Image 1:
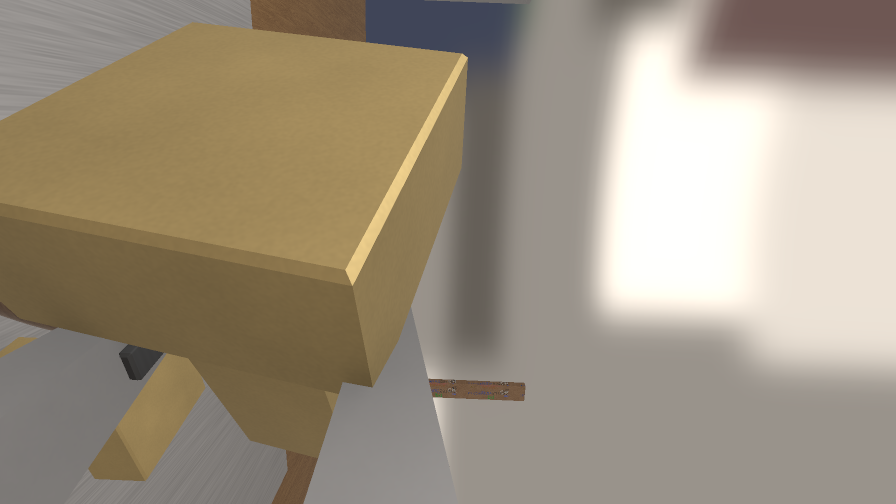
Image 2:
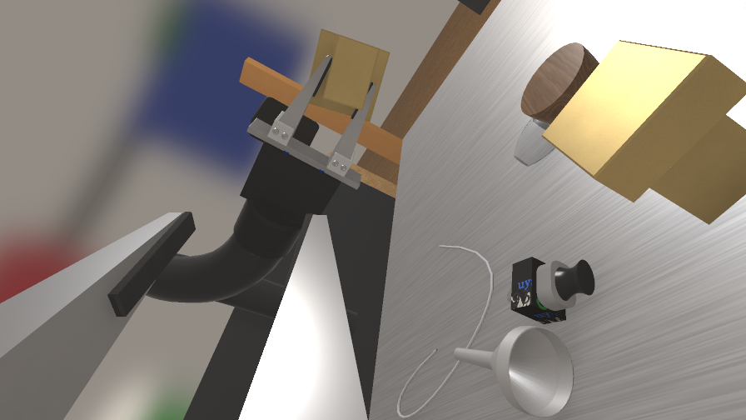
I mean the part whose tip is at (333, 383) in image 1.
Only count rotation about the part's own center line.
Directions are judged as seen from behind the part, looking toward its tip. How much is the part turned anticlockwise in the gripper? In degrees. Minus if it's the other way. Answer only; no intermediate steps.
-13

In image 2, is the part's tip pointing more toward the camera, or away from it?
toward

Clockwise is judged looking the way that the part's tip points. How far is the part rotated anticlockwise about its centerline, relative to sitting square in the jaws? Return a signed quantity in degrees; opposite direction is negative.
-13
